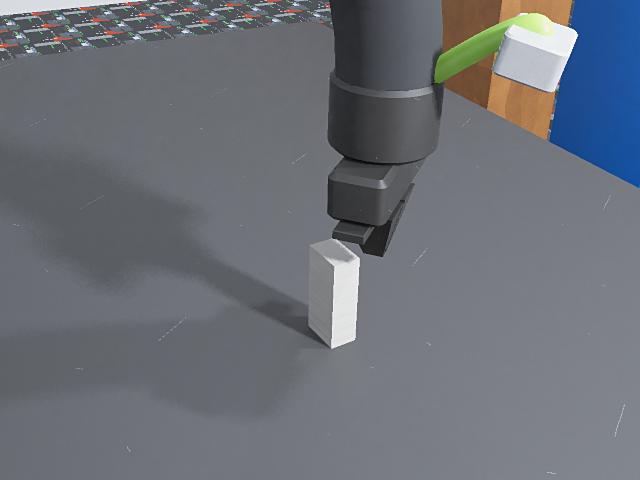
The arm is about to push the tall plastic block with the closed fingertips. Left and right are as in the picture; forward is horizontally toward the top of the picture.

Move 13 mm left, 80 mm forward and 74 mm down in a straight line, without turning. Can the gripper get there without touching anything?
No.
